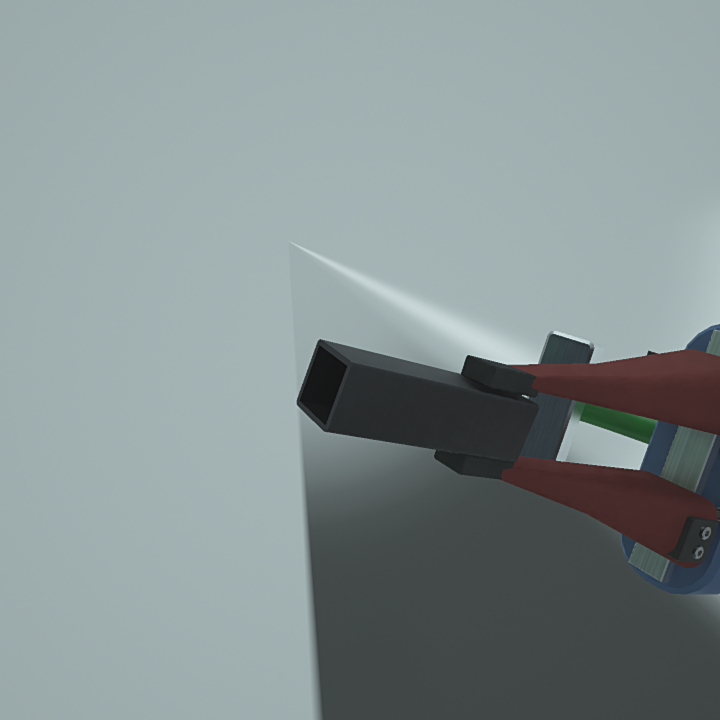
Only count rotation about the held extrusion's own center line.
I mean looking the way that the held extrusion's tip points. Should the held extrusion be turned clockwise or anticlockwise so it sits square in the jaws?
clockwise

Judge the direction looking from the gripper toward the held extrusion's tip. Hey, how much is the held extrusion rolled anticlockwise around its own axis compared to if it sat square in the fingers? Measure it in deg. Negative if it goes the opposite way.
5

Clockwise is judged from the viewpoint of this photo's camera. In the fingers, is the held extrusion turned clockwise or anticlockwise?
clockwise

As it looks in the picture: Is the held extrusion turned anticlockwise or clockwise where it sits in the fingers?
clockwise
